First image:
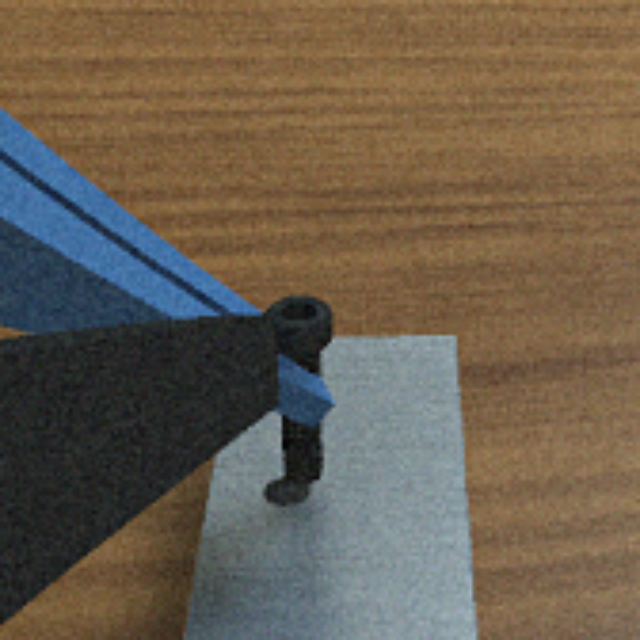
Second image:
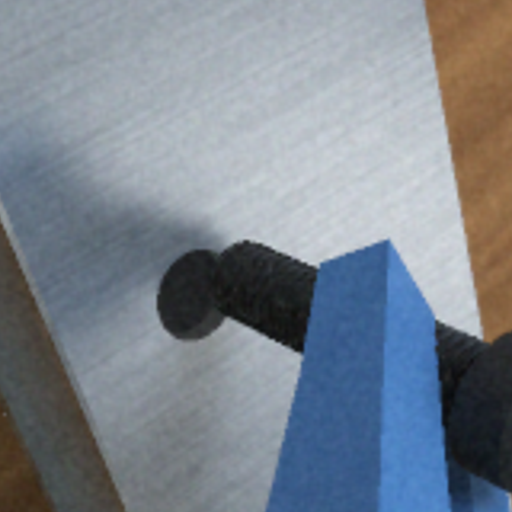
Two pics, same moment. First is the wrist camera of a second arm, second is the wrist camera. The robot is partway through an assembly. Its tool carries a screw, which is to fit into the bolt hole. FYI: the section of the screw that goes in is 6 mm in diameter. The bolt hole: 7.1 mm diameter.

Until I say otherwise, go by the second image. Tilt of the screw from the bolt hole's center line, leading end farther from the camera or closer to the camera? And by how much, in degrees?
Closer, 3°

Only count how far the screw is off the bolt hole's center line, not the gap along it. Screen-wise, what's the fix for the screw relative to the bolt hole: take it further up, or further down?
Take it further down on the screen.

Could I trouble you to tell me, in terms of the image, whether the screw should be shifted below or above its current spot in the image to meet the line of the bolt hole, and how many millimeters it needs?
Below, 2.5 mm

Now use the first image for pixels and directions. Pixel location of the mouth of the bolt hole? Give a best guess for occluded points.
(287, 490)

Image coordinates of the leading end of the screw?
(303, 473)

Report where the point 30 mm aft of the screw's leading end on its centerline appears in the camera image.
(298, 312)

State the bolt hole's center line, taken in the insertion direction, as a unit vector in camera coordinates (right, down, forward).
[-0.10, 0.87, 0.49]

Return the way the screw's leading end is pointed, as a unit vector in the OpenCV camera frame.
[-0.12, 0.84, 0.53]

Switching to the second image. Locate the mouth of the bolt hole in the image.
(196, 295)

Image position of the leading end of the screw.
(238, 277)

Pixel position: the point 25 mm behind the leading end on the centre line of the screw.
(492, 397)

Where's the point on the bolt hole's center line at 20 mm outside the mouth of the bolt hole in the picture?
(374, 377)

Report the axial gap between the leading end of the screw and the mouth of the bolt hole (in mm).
2.6 mm

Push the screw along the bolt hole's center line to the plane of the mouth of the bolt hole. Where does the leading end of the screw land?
(218, 269)

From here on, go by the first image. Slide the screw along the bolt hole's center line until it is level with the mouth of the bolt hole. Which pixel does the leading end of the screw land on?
(304, 486)
